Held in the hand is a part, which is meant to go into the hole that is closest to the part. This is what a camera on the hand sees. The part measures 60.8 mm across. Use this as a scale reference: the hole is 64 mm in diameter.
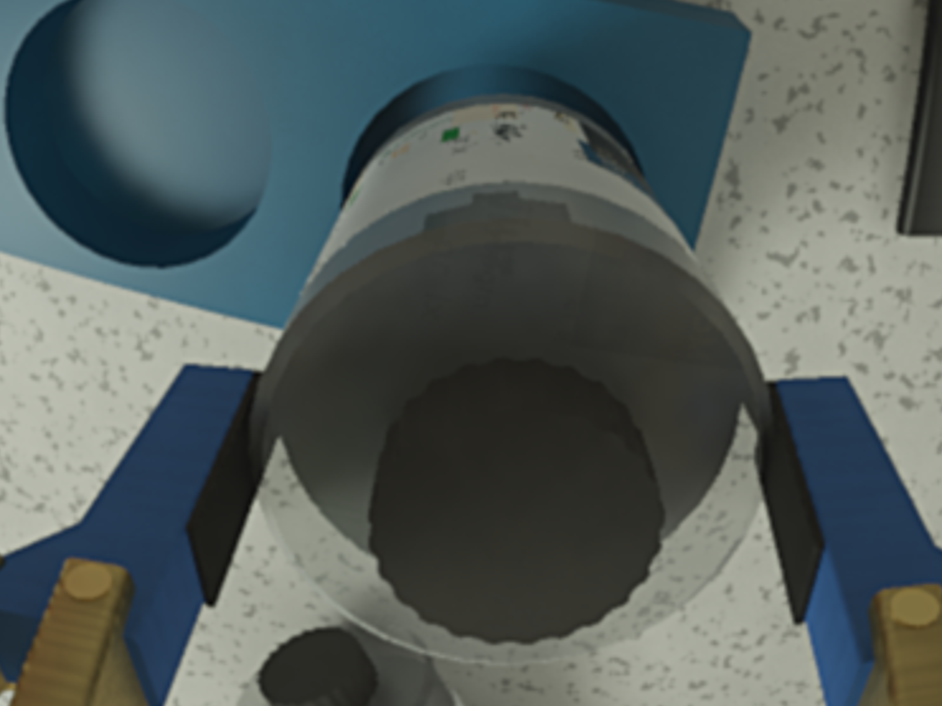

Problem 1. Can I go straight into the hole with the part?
Not yet. Tilt the part's tail end 2.8° to the left and 7.0° further from the camera, pivoting on its leading end. Move the part 2.2 mm to the left. Then slide it straight in.
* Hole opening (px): (493, 214)
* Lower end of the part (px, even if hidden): (500, 246)
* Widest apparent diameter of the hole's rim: 307 px
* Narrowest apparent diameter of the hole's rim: 281 px
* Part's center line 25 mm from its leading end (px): (503, 290)
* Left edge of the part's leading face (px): (355, 230)
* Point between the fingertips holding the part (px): (512, 422)
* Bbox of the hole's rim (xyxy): [340, 64, 647, 347]
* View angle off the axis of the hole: 22.6°
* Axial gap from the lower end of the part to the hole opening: 13.5 mm
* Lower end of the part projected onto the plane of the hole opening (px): (503, 220)
